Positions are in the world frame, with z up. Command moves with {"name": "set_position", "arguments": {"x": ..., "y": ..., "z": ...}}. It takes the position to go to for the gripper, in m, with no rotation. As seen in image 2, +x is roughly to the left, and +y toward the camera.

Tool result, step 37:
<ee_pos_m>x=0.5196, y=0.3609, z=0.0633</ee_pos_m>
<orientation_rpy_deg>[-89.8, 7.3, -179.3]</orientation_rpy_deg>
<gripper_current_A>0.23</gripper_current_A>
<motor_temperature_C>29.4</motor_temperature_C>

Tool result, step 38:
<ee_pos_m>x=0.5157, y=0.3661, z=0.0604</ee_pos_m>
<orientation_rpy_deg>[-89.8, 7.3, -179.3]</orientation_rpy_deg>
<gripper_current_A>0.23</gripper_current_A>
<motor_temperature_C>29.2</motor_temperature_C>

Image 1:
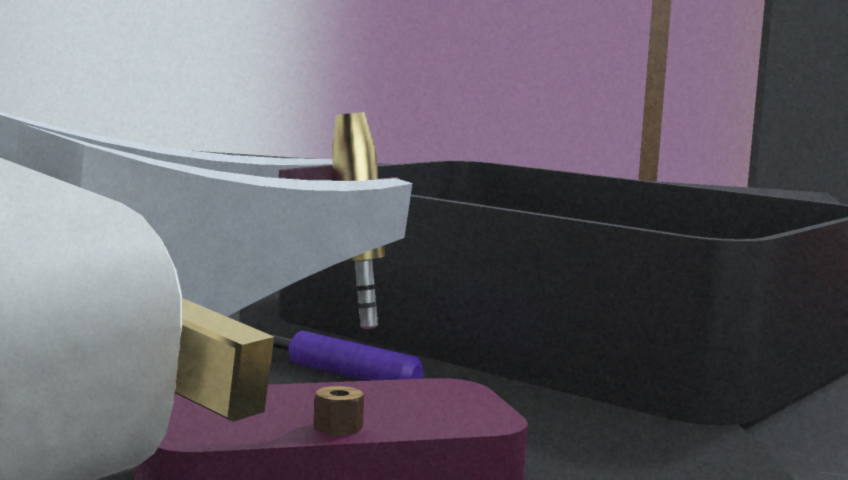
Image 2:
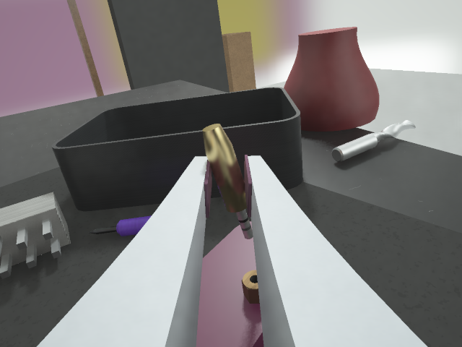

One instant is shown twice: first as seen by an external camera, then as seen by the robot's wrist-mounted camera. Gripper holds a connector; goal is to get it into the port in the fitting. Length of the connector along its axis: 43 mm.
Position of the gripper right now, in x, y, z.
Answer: x=0.5157, y=0.3661, z=0.0604
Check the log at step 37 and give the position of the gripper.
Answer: x=0.5196, y=0.3609, z=0.0633
